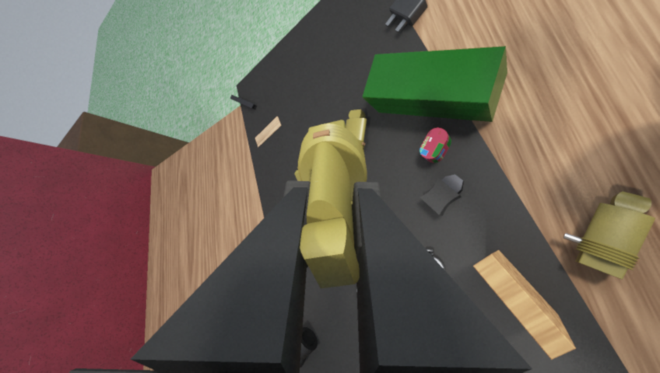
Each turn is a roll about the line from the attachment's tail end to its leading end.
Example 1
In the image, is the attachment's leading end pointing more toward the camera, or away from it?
away
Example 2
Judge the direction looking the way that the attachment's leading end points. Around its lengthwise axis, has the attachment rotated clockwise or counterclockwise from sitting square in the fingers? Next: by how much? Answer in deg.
counterclockwise, 15 degrees
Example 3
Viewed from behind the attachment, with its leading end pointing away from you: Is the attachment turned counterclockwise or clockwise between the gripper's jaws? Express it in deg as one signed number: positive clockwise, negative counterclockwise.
-15
